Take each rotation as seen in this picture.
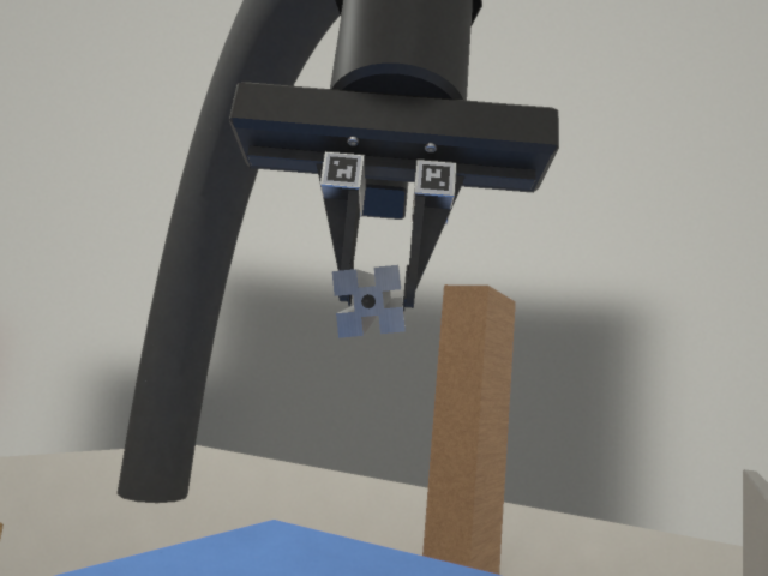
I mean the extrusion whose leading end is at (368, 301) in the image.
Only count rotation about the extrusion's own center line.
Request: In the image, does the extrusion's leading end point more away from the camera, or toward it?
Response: toward

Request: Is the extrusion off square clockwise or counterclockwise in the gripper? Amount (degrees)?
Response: counterclockwise, 11°
